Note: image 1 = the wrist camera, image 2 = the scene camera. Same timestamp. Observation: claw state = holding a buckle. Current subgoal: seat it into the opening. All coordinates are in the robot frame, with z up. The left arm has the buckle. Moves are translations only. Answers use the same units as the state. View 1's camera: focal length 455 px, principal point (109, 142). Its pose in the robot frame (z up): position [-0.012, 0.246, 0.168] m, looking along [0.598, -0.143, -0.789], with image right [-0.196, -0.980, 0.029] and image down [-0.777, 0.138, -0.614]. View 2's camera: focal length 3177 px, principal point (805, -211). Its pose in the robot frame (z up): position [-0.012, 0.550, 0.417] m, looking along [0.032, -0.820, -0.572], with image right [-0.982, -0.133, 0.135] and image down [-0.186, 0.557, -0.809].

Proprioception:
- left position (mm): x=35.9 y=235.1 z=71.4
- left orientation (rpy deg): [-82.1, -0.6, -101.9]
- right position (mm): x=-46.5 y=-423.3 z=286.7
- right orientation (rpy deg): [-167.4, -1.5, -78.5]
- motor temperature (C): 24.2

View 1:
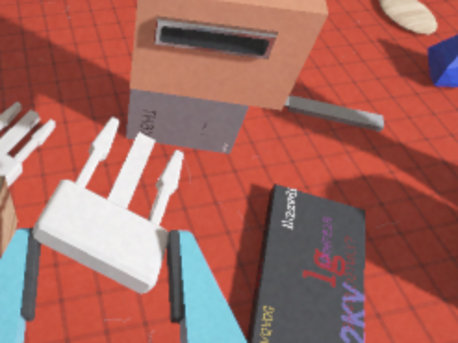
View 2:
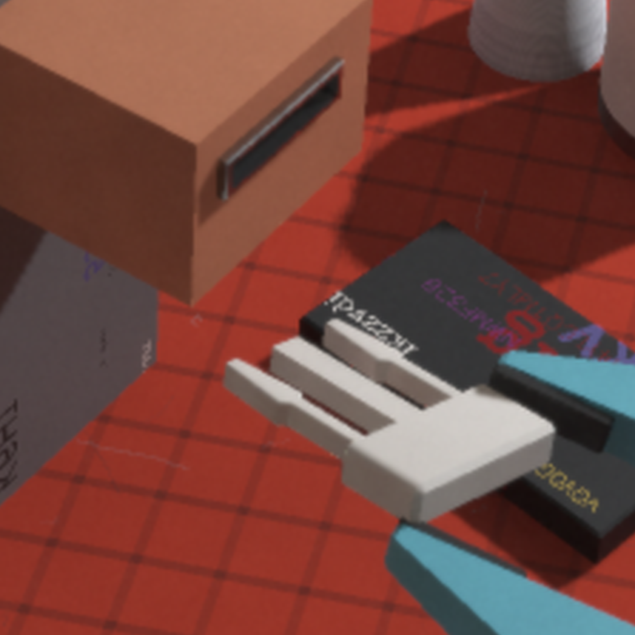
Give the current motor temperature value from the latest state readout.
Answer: 24.2 C
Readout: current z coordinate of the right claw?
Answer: 286.7
